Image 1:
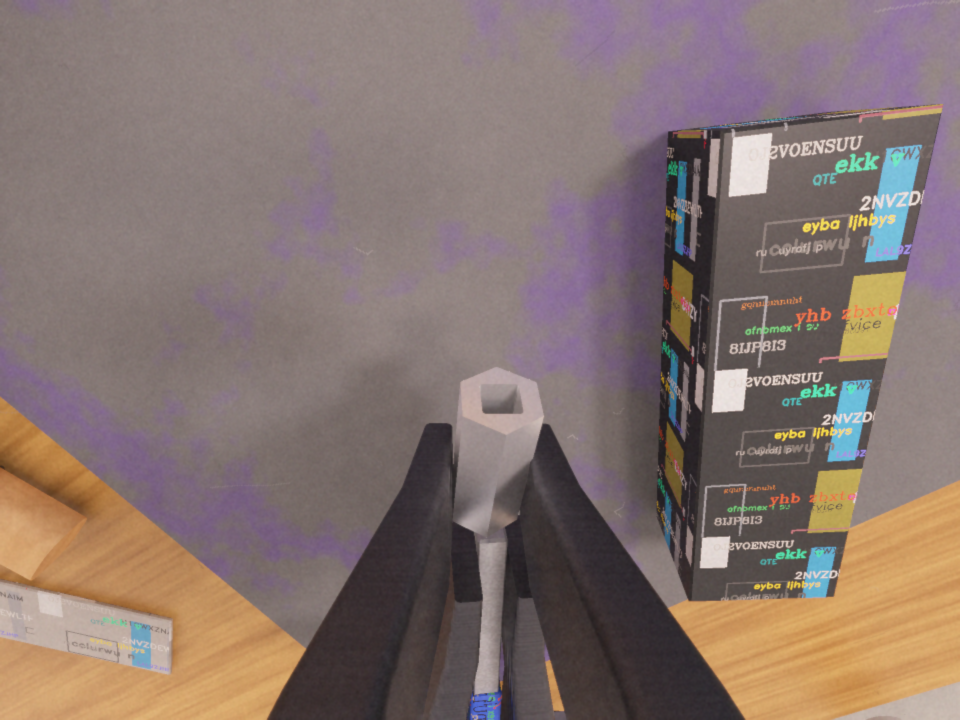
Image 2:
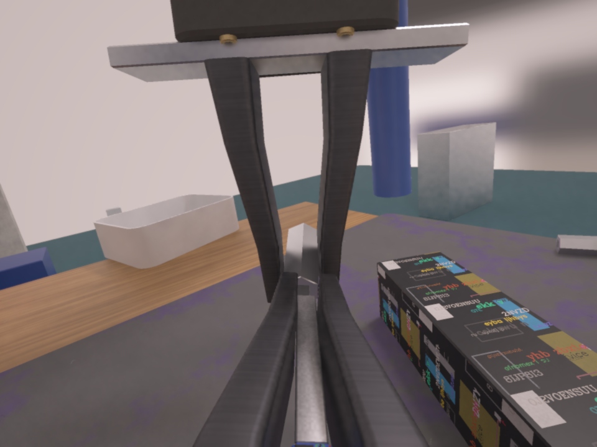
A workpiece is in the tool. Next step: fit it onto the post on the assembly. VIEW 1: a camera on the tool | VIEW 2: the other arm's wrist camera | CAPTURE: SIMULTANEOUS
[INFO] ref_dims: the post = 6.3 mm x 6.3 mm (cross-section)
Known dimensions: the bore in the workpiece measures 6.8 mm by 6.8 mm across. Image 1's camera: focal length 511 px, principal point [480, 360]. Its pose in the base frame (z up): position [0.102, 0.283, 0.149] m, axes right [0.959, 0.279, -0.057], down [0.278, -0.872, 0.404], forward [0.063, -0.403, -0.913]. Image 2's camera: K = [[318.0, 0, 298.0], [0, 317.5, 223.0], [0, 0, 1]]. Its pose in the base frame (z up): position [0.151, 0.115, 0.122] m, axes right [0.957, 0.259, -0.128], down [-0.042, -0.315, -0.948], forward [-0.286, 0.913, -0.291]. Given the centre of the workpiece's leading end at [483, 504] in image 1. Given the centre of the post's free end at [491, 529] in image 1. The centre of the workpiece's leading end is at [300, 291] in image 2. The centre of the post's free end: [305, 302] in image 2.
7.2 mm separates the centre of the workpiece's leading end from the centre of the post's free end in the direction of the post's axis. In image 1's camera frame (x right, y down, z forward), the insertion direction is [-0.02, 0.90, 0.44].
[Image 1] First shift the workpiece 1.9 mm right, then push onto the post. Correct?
No. Swing the workpiece's back end 4° left and 17° away from the camera, pivoting on its leading end. Then make that move, and push it straight on.
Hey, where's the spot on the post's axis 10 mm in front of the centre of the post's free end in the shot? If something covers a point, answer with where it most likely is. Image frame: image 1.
[492, 493]
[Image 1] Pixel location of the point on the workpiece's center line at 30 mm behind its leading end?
[499, 408]
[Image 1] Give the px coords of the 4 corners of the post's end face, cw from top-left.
[477, 521], [501, 520], [505, 538], [480, 539]
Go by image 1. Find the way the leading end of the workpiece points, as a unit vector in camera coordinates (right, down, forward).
[-0.09, 0.73, 0.68]
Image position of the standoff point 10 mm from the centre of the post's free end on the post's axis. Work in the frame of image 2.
[305, 287]
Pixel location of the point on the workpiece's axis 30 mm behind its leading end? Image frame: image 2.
[303, 239]
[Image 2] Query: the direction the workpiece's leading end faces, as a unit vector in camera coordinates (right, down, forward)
[-0.05, 0.59, -0.81]
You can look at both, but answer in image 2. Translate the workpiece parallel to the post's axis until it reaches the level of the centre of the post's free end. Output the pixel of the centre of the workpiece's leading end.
[300, 302]
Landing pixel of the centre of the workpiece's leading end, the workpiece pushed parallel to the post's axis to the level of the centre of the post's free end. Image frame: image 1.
[482, 530]
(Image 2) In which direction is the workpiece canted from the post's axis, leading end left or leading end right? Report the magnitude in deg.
Left, 3°
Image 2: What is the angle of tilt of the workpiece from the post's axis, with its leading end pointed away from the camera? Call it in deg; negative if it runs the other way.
17
